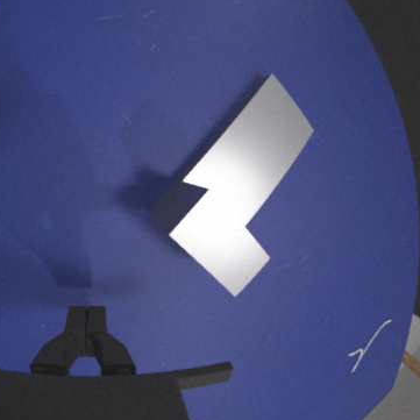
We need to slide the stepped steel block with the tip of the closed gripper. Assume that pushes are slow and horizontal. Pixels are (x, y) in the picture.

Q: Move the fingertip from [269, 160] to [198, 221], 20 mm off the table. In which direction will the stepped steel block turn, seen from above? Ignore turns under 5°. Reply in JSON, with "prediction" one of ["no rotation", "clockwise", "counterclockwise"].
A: {"prediction": "no rotation"}
